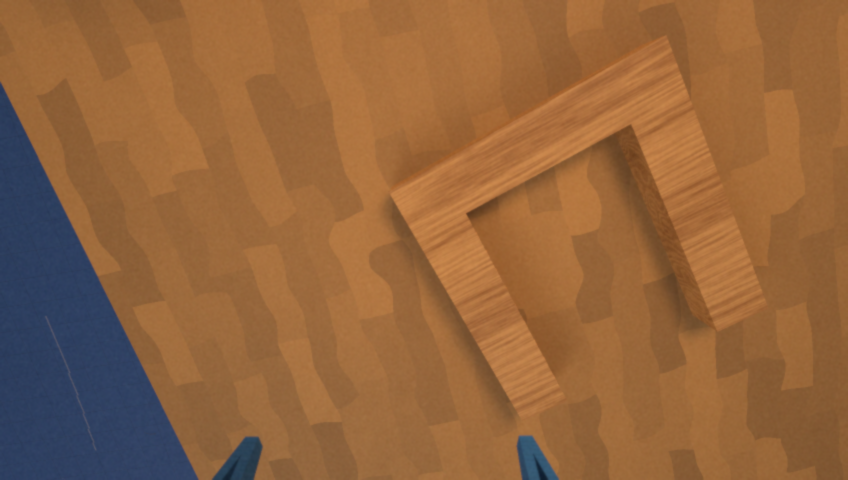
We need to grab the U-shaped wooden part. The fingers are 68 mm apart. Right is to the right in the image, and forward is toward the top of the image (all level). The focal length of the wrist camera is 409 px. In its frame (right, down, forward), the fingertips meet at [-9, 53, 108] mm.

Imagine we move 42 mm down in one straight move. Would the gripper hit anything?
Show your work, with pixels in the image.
Path of the gripper's tip: [389, 441] to [398, 357]
Height above the table: 96 mm to 54 mm
Nothing is in the way.
Answer: No.

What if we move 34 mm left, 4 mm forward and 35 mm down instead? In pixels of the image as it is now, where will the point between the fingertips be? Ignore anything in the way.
[300, 356]

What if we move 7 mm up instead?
[386, 461]

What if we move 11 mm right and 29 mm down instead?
[430, 377]

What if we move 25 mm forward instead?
[386, 355]

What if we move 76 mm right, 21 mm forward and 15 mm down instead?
[657, 339]
